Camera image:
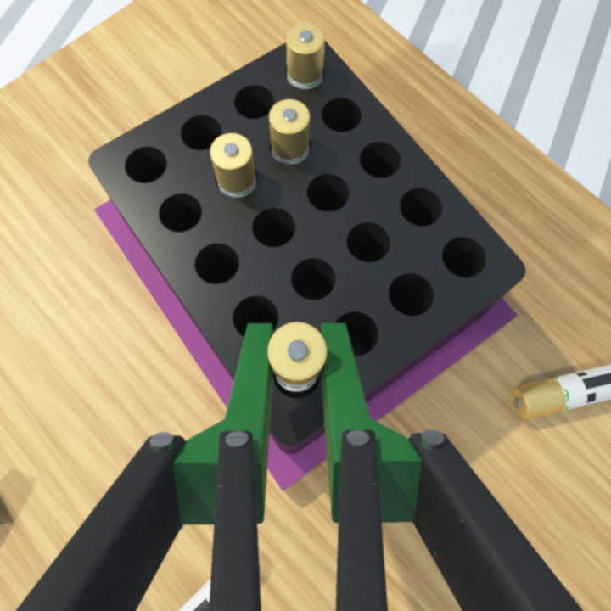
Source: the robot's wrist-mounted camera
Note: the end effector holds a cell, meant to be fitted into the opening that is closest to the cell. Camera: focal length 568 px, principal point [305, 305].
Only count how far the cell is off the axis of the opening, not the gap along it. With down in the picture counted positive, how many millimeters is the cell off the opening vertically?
-0.9 mm
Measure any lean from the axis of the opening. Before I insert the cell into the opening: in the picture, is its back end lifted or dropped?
Dropped
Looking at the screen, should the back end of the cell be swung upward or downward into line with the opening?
upward
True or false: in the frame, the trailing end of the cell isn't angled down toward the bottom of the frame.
False
